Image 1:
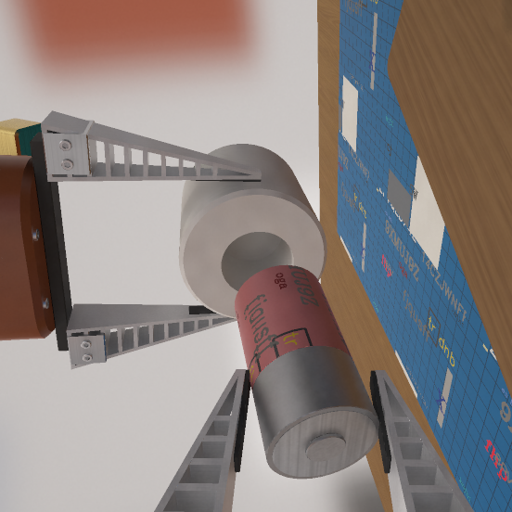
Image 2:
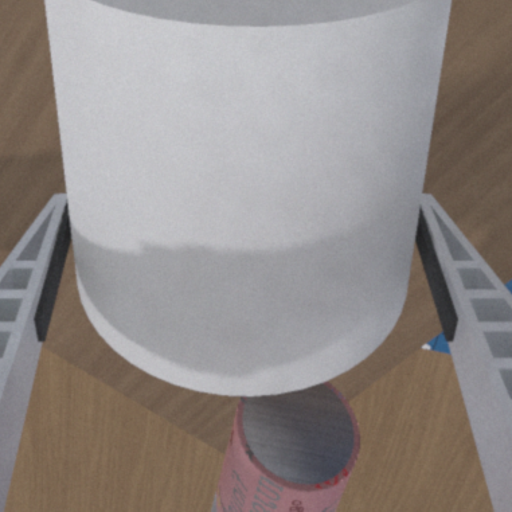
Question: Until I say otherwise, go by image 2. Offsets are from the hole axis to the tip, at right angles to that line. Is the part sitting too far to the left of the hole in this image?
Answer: No
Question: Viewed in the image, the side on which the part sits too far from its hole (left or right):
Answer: Right
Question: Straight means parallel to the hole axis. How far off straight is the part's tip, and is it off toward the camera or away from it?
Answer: 4°, toward the camera
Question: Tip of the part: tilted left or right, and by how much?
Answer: Right by 8°
